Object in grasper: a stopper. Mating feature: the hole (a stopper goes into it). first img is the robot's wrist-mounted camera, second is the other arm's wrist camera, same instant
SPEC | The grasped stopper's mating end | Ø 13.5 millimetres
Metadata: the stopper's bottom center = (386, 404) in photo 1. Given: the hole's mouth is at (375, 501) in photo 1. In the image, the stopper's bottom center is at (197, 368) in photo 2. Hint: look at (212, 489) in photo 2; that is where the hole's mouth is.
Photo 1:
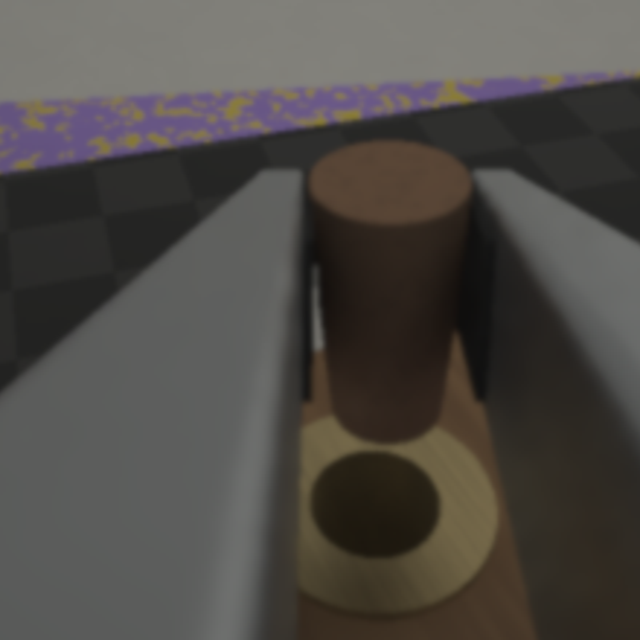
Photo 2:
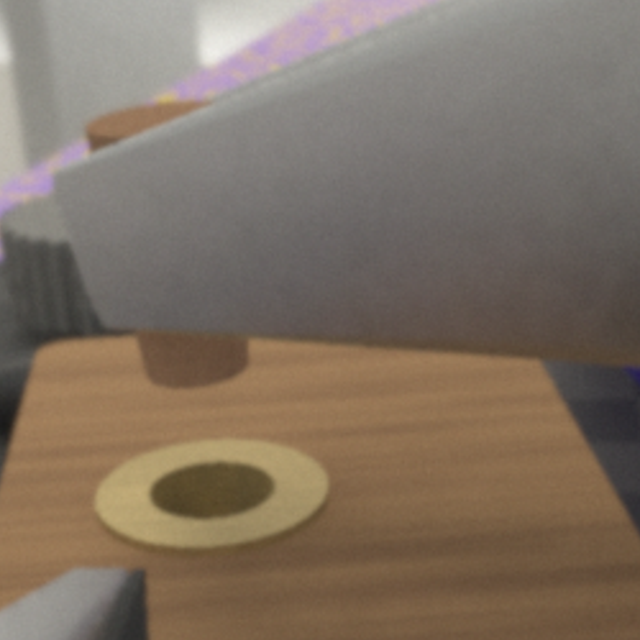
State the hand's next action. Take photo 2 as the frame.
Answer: Tilt the stopper's back end 4° to the right, pivoting on its bottom. Move the stopper 1 mm toward the viewer. Then push it straight in.

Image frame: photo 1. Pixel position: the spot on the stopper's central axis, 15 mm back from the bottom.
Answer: (388, 286)

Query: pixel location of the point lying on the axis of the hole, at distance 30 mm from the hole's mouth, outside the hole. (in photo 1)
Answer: (385, 292)

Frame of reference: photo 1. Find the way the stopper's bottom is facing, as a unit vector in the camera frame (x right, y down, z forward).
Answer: [0.02, 0.86, 0.51]

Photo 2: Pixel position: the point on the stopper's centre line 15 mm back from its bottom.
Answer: (175, 233)

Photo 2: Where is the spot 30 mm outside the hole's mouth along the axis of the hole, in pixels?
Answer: (187, 230)

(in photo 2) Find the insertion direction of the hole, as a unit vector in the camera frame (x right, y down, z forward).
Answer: [0.04, 0.86, 0.51]

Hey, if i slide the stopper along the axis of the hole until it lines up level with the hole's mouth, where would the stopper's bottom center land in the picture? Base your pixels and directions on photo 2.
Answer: (209, 485)

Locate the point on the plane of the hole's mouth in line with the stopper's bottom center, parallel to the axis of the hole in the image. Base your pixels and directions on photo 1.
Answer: (381, 496)

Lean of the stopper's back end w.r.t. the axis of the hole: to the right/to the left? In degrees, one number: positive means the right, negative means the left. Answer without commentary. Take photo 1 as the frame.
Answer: -2

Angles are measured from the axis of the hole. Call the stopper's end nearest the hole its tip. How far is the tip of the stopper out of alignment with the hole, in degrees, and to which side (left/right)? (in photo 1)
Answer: 2 degrees, right
